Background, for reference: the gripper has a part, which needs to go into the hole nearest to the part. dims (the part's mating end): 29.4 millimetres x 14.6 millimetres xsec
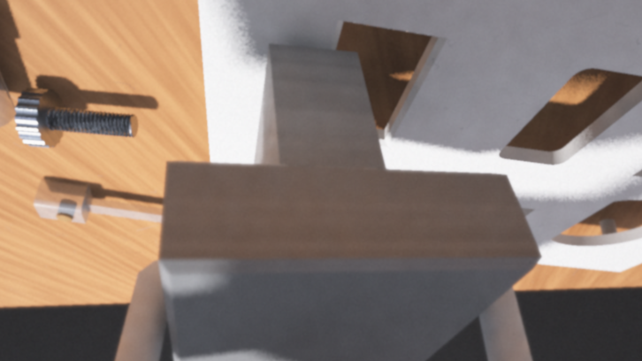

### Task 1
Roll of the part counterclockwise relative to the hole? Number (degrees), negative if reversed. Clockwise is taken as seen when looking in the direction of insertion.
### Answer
-2
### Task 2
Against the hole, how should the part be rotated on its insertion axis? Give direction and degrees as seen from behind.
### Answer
Anticlockwise 2°
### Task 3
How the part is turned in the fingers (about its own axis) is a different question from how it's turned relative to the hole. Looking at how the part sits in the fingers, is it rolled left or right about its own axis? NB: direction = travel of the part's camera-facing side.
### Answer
Right
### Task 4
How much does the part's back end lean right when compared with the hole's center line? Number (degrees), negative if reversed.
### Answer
+9
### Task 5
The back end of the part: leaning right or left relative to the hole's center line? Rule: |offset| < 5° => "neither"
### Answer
Right
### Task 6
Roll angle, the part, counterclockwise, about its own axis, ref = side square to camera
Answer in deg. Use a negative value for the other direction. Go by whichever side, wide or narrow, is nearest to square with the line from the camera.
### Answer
-15
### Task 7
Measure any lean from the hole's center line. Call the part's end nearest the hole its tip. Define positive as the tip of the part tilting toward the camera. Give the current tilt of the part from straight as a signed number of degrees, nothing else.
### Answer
-9
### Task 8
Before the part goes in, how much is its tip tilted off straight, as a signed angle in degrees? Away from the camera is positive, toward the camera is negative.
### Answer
+9°
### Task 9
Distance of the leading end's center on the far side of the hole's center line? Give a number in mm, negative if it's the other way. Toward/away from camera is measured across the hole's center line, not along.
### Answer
+0.9
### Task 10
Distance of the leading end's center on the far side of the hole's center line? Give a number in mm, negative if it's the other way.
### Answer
+0.9
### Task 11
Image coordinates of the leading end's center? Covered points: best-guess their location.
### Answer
x=299, y=109
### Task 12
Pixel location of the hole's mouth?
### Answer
x=367, y=94
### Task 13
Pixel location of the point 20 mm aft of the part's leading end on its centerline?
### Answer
x=310, y=195
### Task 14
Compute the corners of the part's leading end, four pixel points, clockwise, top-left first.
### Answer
x=275, y=45, x=347, y=52, x=317, y=158, x=259, y=155
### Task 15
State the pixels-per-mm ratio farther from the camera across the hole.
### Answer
3.5
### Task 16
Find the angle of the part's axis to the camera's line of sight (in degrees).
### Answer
44
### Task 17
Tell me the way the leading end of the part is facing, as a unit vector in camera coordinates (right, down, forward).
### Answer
[-0.12, -0.82, 0.56]
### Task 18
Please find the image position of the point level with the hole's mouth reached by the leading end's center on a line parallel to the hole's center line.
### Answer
x=300, y=95
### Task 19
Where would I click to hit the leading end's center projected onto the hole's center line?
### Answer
x=367, y=108
